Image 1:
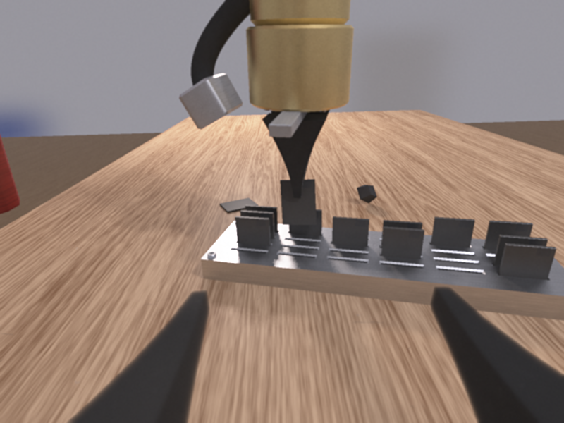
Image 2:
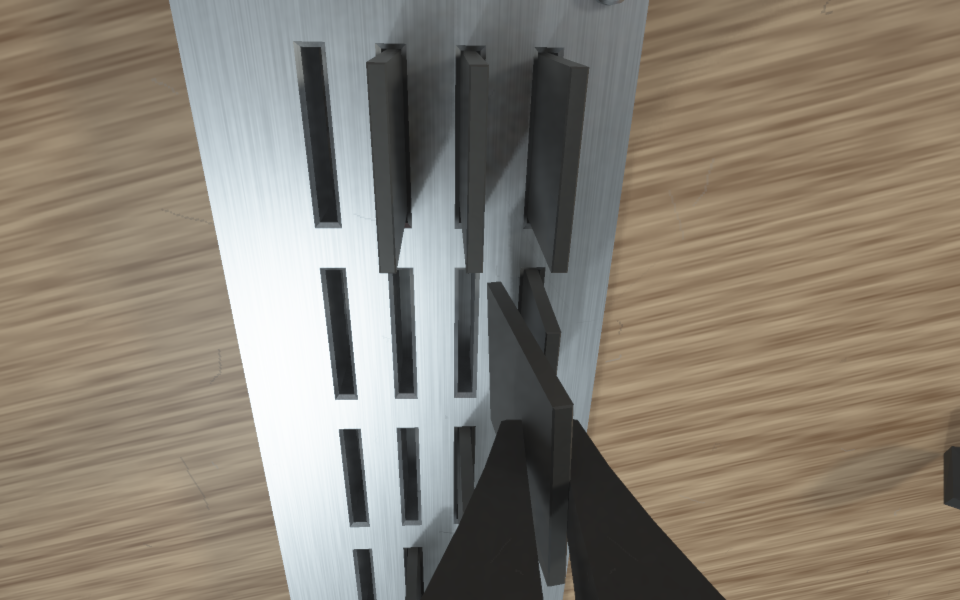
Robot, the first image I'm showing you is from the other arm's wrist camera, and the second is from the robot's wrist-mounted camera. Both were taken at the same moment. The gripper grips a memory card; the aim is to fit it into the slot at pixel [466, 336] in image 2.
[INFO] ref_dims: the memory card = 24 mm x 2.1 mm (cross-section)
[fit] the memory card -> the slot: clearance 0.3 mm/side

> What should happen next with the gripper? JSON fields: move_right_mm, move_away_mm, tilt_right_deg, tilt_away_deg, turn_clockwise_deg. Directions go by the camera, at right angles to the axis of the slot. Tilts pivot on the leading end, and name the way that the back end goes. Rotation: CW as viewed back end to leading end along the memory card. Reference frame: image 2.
{"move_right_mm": -4.4, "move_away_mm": 2.3, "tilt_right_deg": -7, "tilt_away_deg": 3, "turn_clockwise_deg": 3}
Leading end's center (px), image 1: (299, 224)
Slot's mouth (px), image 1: (302, 240)
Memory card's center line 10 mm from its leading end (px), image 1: (298, 210)
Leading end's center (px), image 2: (495, 353)
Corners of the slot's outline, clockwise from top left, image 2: (458, 271), (475, 271), (472, 394), (457, 394)
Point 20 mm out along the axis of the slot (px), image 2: (471, 410)
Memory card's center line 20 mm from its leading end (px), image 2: (529, 432)
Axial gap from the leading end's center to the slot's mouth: 10 mm
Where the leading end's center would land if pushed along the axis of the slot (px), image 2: (490, 322)
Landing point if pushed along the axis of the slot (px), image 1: (299, 237)

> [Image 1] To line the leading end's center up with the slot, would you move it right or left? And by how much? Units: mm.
Right, 2 mm

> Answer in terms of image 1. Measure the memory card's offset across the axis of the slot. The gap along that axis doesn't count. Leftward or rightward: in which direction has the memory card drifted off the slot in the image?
Leftward
